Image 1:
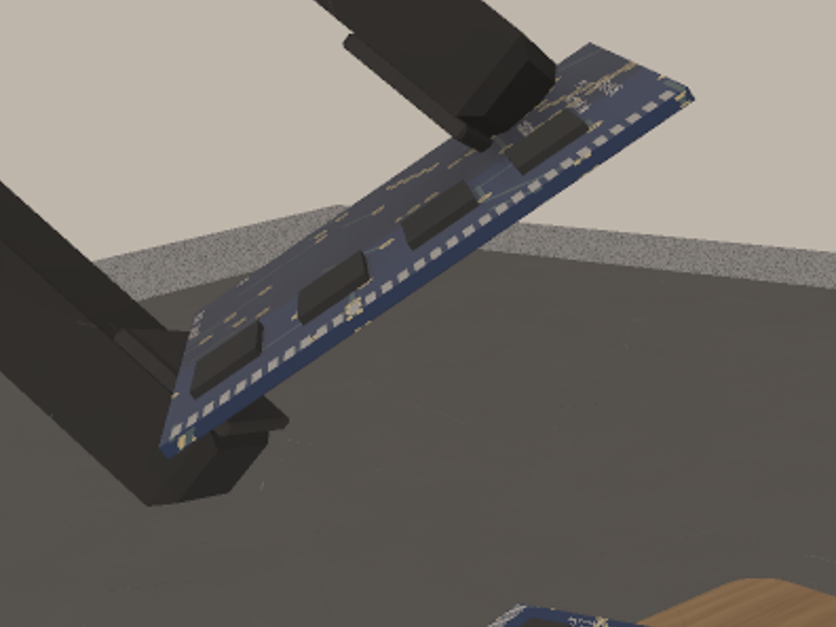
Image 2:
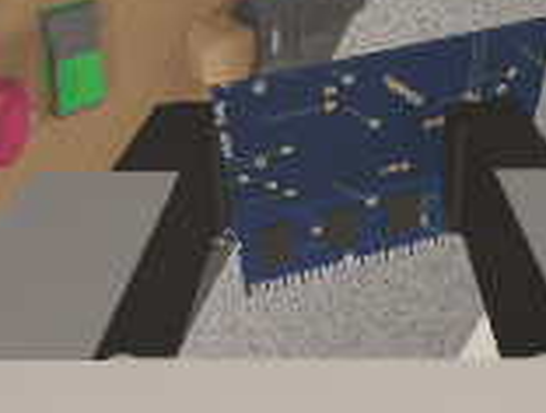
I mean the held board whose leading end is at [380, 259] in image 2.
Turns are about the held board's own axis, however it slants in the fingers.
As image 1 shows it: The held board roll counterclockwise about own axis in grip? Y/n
no
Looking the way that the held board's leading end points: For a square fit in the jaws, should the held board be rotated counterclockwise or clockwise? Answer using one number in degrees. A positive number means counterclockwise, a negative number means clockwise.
-17.3
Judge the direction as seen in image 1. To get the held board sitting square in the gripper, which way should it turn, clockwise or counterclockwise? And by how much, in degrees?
17.3 degrees counterclockwise
